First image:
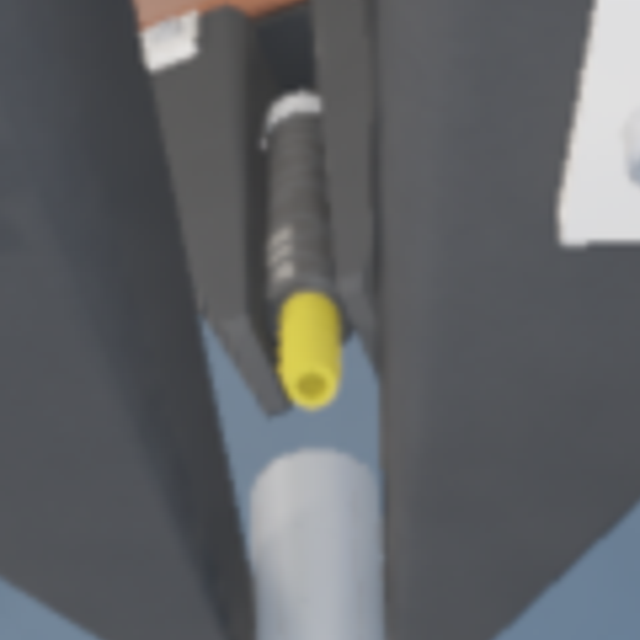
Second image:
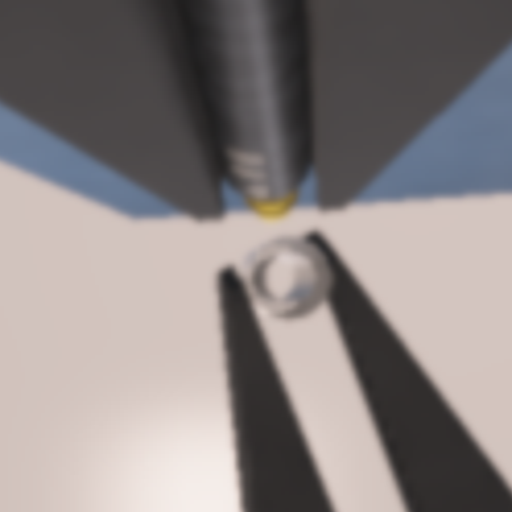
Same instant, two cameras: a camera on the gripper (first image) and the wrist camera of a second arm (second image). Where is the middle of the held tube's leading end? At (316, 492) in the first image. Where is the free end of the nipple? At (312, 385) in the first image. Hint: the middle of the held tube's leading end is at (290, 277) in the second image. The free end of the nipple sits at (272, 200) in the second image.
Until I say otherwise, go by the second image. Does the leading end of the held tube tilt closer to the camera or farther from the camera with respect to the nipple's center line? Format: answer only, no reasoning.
closer
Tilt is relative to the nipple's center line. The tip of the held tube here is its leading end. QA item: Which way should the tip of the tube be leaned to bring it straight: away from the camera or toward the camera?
The tip should be leaned 14.7° away from the camera.
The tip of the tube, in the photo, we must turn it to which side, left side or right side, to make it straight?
left
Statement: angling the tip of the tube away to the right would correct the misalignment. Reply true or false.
false
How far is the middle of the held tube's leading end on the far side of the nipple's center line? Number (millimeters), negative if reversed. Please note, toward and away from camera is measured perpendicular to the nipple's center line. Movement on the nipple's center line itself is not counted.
-3
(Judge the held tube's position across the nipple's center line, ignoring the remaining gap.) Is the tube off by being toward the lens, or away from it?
Toward the lens, 3 mm.
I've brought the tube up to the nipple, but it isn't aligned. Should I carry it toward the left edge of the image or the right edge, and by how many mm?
The left edge, 1 mm
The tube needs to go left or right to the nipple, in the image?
Left
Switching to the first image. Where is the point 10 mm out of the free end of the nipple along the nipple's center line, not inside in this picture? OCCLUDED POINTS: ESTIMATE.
(313, 428)
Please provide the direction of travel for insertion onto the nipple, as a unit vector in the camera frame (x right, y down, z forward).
[-0.10, -0.58, 0.81]
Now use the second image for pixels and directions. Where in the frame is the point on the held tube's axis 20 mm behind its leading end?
(280, 278)
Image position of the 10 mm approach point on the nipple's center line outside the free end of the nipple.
(275, 223)
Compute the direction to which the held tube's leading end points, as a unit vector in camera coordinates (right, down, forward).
[0.17, -0.08, -0.98]
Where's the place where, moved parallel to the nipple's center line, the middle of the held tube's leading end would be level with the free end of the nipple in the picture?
(283, 221)
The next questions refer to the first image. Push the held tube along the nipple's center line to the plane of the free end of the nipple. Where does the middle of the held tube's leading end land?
(311, 360)
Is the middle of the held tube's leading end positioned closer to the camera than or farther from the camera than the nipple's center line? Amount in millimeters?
3 mm closer
